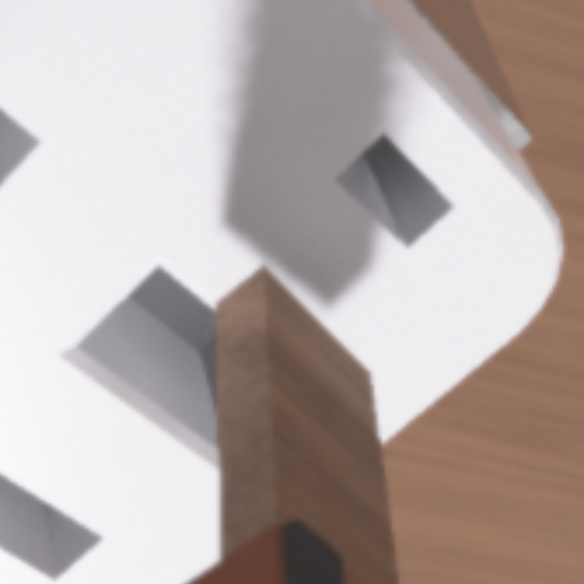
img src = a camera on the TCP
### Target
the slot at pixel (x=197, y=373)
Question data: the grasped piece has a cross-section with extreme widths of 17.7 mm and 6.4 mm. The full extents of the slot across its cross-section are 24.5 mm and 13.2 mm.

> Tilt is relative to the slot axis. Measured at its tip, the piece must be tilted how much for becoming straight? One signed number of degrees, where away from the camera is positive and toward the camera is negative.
-2°
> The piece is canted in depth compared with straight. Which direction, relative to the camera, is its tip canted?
Away from the camera
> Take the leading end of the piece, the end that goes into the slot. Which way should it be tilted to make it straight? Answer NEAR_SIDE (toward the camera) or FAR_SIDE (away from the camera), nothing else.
NEAR_SIDE
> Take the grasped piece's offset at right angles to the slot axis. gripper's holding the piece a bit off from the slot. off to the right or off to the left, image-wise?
to the right
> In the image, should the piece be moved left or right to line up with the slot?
Left
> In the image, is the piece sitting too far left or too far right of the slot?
Right
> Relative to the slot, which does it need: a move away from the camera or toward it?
away
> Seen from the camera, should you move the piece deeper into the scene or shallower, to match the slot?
Deeper
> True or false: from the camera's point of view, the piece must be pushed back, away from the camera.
True
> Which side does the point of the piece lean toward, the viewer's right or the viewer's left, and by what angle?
The viewer's right, 8°
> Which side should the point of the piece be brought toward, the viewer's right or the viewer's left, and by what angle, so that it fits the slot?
The viewer's left, 8°
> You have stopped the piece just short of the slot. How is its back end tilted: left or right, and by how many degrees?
Left, 8°
